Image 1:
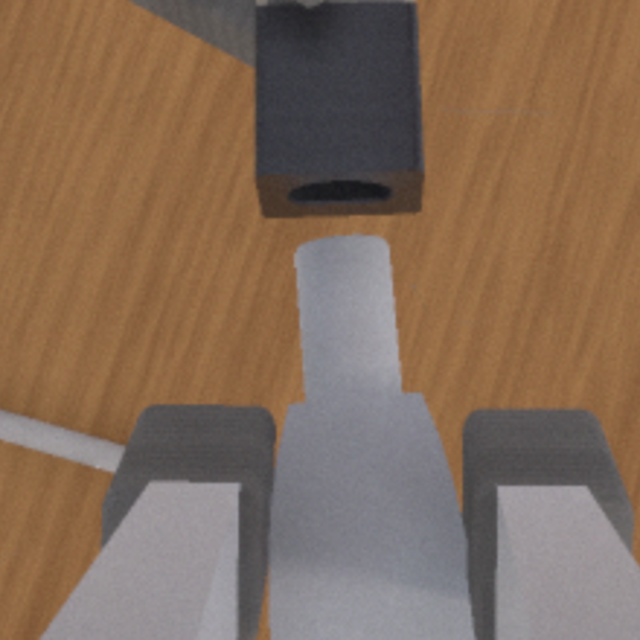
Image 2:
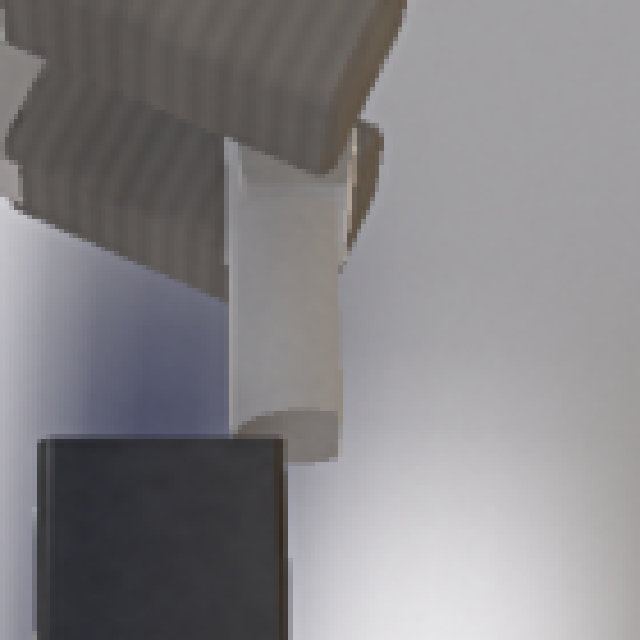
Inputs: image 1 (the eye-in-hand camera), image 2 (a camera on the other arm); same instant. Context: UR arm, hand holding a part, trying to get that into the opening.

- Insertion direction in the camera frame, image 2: [0.02, 0.85, -0.52]
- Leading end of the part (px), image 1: (341, 246)
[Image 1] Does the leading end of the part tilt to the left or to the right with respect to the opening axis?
Left
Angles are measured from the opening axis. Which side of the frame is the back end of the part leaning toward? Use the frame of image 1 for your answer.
Right
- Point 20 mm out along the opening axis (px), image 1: (347, 501)
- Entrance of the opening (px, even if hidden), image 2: (161, 478)
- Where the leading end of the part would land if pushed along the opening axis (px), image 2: (302, 476)
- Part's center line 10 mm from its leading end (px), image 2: (295, 245)
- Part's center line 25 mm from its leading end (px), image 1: (372, 623)
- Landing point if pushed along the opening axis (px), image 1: (341, 219)
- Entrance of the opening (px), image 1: (340, 195)
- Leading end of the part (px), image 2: (301, 437)
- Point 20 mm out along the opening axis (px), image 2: (160, 92)
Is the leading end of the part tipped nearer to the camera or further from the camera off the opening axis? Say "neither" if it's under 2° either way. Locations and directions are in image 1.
neither
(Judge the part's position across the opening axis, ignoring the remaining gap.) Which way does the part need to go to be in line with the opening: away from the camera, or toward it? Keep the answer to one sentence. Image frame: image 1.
It needs to go toward the camera.
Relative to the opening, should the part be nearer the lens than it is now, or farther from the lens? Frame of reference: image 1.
Nearer
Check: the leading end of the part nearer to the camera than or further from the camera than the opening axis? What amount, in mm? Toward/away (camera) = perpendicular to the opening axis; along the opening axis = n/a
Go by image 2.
Further, 0.1 mm
